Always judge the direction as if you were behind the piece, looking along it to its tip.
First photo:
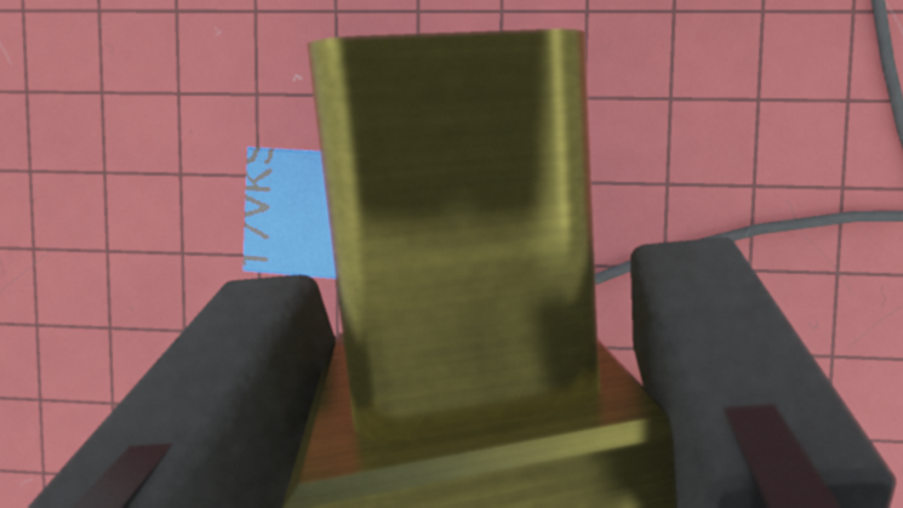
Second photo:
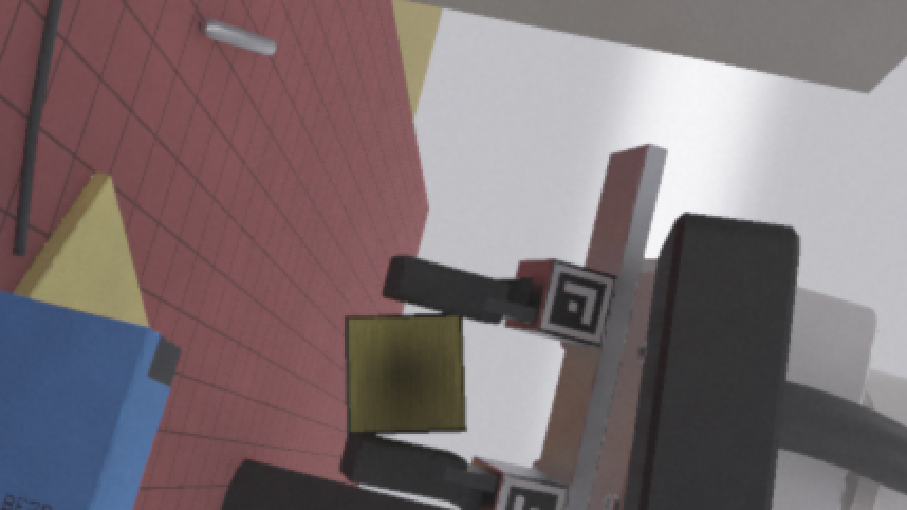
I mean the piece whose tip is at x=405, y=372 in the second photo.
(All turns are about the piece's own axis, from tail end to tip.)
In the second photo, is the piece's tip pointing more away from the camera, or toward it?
toward

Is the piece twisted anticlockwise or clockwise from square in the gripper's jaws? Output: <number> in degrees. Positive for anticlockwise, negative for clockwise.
-15.3
